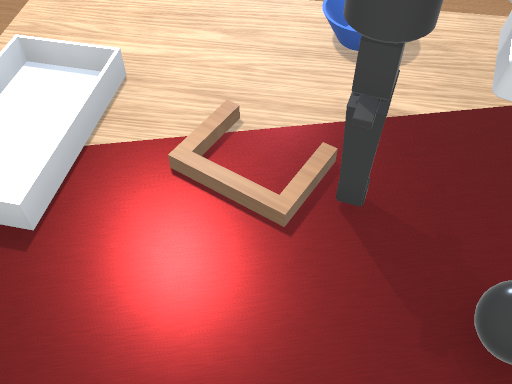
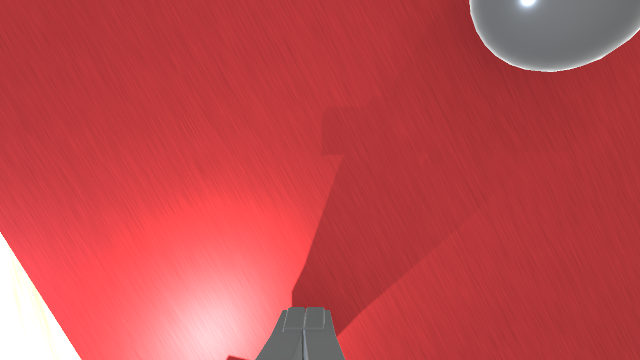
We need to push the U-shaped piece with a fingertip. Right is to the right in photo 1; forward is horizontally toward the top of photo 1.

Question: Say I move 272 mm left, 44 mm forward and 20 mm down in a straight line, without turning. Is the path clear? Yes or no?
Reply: No
